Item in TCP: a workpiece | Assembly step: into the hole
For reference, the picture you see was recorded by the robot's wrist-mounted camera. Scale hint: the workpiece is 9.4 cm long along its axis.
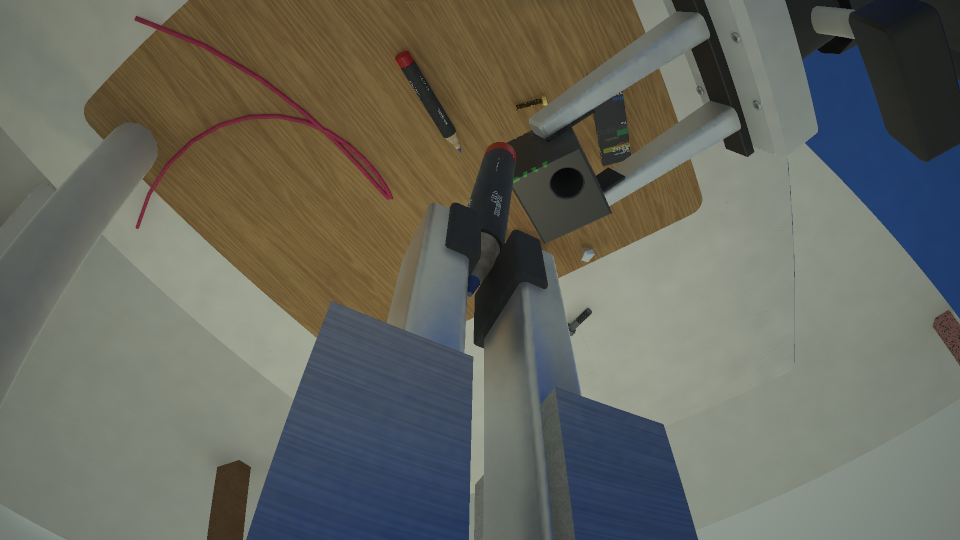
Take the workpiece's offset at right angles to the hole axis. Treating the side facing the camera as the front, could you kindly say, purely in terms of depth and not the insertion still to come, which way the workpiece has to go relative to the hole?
Toward the back
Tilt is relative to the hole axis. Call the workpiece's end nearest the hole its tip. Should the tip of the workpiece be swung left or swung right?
It should be swung left.
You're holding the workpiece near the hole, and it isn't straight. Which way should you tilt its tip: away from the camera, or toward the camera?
toward
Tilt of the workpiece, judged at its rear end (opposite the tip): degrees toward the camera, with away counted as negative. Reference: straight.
7°
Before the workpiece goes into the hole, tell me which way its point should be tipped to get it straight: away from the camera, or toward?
Toward
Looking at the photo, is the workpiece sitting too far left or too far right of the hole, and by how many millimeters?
Too far left, 21.6 mm
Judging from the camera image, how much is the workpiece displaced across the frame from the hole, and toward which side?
21.6 mm toward the left
